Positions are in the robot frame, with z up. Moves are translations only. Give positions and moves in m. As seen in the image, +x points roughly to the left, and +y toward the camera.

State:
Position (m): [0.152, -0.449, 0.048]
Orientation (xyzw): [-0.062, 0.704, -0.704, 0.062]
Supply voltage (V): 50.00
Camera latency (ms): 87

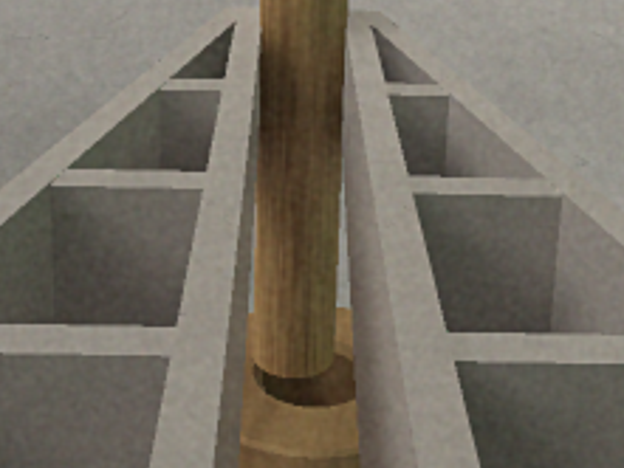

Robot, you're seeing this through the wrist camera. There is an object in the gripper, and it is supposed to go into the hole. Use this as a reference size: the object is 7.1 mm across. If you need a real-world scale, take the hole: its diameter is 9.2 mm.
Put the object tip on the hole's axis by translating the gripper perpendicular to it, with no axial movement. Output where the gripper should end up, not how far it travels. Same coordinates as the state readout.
[0.150, -0.451, 0.048]
